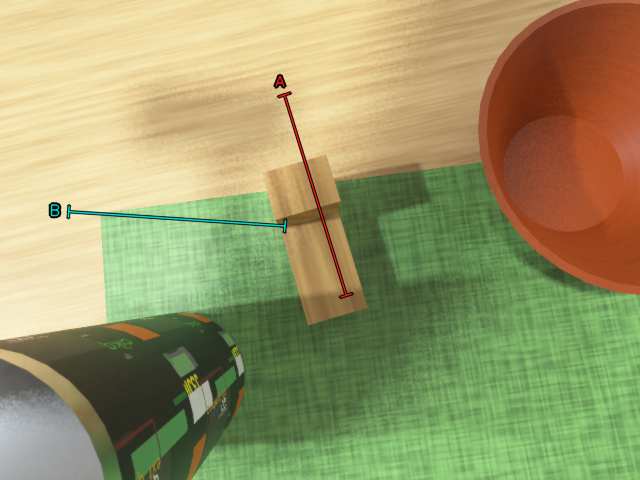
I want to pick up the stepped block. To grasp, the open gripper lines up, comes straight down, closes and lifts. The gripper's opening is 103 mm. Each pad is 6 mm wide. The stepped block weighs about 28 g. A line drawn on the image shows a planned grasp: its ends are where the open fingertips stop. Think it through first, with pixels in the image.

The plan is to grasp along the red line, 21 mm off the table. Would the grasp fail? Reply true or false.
Open fingertips: (284, 94) and (346, 295)
Way in: clear.
The fingers overlap it by 16 mm from their tips.
Width at the pads: 21 mm
Once gripped, the pads press on it head-on.
Weight: about 28 g
Center of mass: (312, 231), 18 mm horizontally from the middle of where it's gripped
The pads can hold that.
Answer: false
